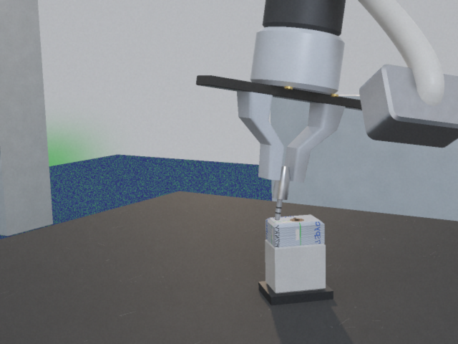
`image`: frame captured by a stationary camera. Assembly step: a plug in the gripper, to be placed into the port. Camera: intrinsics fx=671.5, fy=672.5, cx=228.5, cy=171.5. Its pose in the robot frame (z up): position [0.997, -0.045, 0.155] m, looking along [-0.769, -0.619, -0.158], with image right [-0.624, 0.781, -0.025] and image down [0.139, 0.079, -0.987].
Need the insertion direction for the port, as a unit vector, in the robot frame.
[0.00, 0.00, -1.00]
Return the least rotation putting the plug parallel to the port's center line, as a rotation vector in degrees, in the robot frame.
[4, 9, 0]
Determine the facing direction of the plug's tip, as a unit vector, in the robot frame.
[0.16, -0.07, -0.98]
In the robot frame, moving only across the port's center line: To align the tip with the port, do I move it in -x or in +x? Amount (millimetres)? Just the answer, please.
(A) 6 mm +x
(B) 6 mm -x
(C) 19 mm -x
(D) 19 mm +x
C
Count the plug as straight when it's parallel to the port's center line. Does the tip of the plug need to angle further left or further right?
Further right
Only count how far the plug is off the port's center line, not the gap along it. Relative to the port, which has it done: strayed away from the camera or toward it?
toward
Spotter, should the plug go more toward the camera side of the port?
No
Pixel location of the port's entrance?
x=297, y=220
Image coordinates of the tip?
x=277, y=220
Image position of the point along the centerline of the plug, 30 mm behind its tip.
x=283, y=173
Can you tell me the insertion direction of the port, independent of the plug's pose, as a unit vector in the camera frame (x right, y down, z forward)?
[0.03, 0.99, 0.16]
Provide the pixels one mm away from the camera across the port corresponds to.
0.3
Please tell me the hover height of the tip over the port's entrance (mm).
3 mm
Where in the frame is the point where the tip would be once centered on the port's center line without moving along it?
x=297, y=215
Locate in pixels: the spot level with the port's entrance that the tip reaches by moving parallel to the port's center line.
x=277, y=225
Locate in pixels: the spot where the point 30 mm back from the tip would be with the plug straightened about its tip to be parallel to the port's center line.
x=276, y=173
